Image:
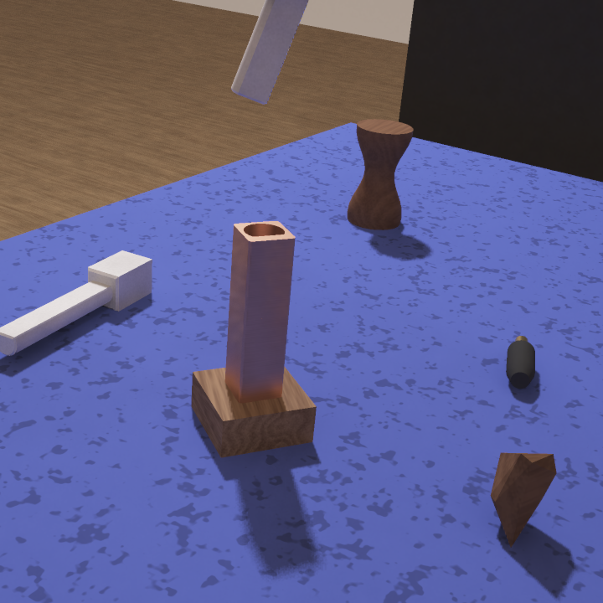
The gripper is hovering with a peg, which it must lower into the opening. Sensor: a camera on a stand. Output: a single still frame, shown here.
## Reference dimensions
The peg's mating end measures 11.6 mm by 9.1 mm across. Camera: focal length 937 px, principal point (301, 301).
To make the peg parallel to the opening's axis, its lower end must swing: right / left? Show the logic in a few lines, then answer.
Lower end at (248, 97)
20 mm back along its center line: (273, 33)
If it were straight, that would be at (252, 28)
The difference has a component of 21.8 px right
At about 3.44 px/mm, that's 21.8 / 3.44 = 6.3 mm
Its tail end leans asin(6.3 / 20) = 18° that way, so its lower end points left
Answer: right
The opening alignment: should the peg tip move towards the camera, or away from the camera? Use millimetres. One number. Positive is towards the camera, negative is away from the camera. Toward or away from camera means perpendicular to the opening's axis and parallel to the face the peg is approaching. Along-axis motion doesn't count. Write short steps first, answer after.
Lower end at (248, 97), opening at (264, 230)
Gap along the axis ≈ 42.4 mm
Pushed straight in, it lands at (240, 230)
Its miss has a component of 1.1 px towards the camera
Scale that way ≈ 1.13 px/mm
Offset = 1.1 / 1.13 = 1.0 mm
Answer: -1.0
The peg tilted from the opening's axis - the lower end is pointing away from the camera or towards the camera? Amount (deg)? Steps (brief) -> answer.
If it were straight, the peg would be seen about 77° from end-on
It's seen about 85° from end-on
Its tail end leans 85 - 77 = 8° away from the camera, so its lower end points towards the camera
Answer: 8 degrees towards
